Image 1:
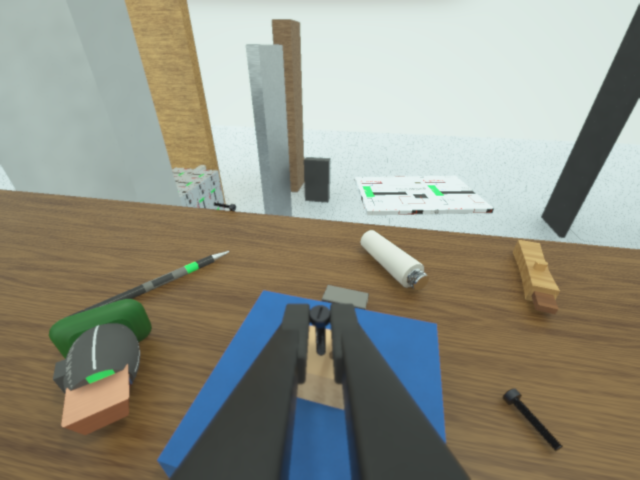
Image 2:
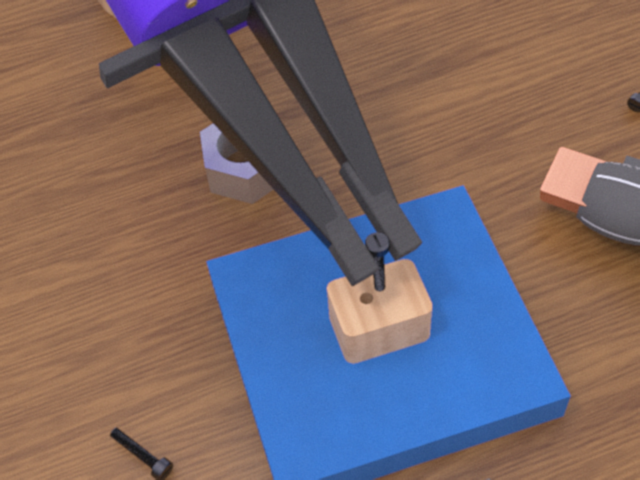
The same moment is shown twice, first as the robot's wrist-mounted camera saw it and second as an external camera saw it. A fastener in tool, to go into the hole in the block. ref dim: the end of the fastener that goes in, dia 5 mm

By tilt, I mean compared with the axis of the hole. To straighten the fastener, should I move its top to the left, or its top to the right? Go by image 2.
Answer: Top to the right
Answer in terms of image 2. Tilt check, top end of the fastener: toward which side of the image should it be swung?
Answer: Right
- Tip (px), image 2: (379, 287)
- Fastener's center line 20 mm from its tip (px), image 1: (320, 327)
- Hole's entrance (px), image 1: (334, 355)
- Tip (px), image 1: (321, 351)
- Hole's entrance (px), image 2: (366, 298)
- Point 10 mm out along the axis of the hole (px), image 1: (334, 342)
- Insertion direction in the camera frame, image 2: [0.05, 0.55, 0.83]
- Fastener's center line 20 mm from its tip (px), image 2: (378, 257)
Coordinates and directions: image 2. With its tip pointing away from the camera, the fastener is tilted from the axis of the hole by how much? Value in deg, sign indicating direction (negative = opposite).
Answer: -5
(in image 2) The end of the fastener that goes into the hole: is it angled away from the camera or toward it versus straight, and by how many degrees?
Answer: Toward the camera, 5°
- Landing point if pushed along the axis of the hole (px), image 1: (321, 354)
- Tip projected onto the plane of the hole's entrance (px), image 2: (379, 290)
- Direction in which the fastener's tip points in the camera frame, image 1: [0.02, 0.79, 0.62]
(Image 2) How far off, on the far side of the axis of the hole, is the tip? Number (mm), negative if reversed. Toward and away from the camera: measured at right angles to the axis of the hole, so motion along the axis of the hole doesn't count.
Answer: 3.6
